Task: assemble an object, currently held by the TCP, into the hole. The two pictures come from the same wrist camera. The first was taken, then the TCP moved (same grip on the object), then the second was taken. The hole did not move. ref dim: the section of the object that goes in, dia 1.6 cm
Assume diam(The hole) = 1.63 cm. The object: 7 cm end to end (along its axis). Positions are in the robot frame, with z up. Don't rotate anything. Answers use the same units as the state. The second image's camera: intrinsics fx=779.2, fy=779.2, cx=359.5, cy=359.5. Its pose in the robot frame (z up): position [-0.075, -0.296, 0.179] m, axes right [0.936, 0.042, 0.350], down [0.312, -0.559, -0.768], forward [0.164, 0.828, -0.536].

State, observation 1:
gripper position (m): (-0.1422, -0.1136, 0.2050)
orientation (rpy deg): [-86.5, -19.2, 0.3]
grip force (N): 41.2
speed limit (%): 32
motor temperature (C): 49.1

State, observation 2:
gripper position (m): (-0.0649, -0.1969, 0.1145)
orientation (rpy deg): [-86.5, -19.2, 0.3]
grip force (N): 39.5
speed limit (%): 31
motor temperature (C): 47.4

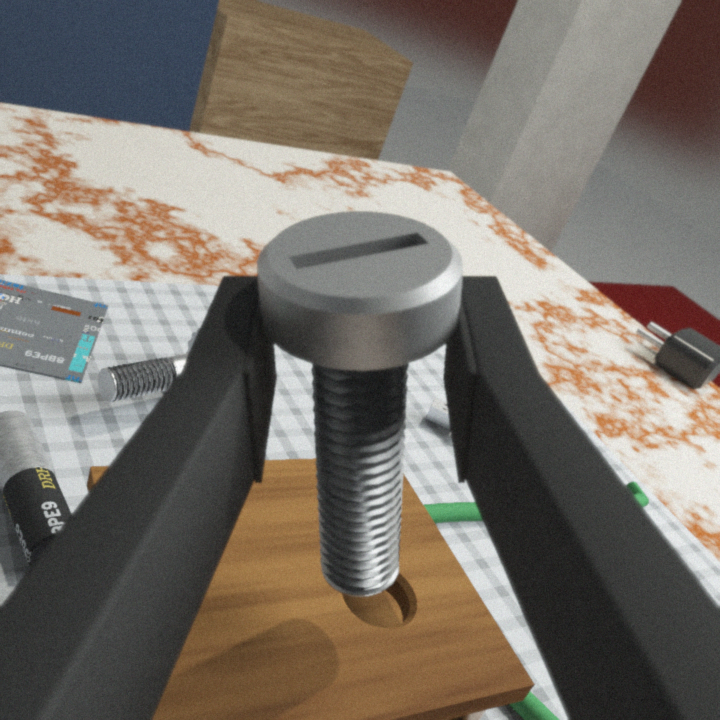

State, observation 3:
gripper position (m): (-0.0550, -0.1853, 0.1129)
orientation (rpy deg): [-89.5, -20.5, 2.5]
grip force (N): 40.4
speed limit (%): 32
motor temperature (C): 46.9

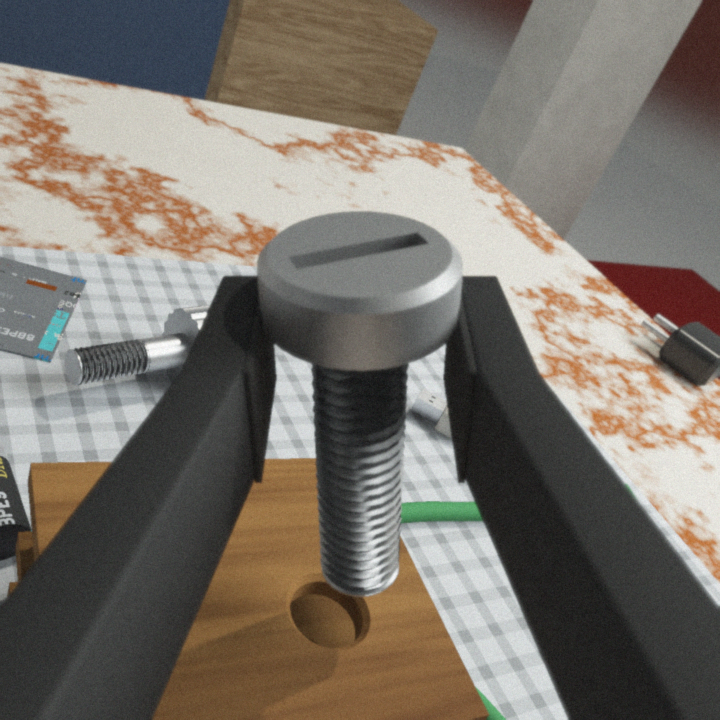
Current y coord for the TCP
-0.1853 m

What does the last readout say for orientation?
[-89.5, -20.5, 2.5]
